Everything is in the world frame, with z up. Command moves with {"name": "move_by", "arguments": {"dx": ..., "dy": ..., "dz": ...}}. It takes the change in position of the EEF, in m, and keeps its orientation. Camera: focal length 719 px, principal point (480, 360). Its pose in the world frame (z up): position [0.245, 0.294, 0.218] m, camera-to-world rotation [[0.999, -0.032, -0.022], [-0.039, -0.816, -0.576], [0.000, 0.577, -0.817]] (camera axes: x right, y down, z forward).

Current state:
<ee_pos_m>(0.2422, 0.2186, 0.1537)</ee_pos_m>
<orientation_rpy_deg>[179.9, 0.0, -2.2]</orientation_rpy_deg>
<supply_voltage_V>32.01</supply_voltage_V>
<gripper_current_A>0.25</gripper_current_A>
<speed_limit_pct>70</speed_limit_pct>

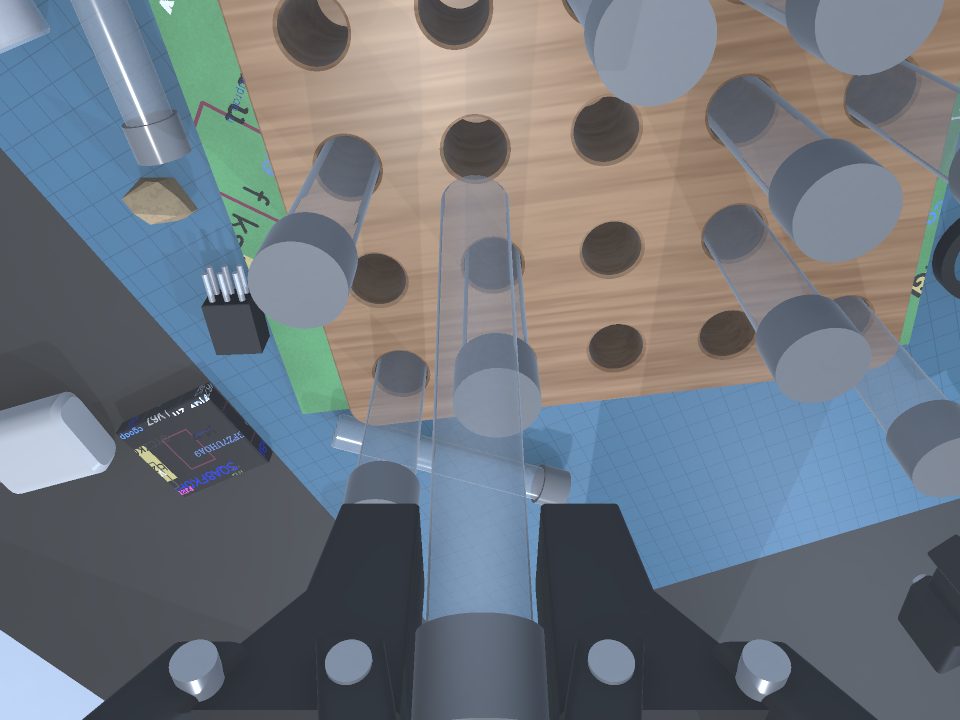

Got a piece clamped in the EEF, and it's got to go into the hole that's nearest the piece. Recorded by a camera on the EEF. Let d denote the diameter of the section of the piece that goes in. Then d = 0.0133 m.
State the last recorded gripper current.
0.25 A

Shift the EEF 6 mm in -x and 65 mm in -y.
{"name": "move_by", "arguments": {"dx": -0.0060, "dy": -0.0650, "dz": 0.0000}}

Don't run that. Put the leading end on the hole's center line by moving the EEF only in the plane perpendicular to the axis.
{"name": "move_by", "arguments": {"dx": 0.0001, "dy": 0.0031, "dz": 0.0000}}
